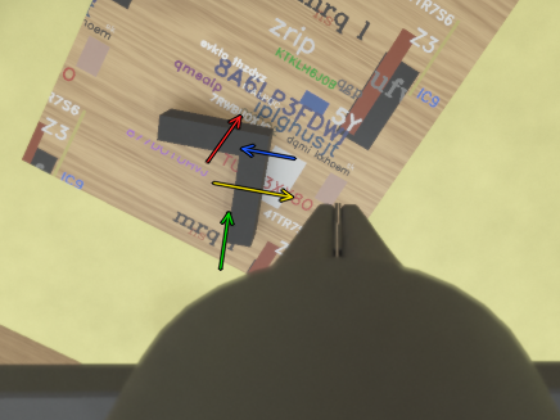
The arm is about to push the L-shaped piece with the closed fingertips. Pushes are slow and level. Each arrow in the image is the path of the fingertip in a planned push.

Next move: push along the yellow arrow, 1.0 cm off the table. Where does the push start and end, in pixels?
From (213, 182) to (291, 197)

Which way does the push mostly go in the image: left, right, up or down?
right

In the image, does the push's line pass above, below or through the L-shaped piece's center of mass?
Below it

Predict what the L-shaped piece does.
It slides, and turns counterclockwise by about 30° (seen from above).
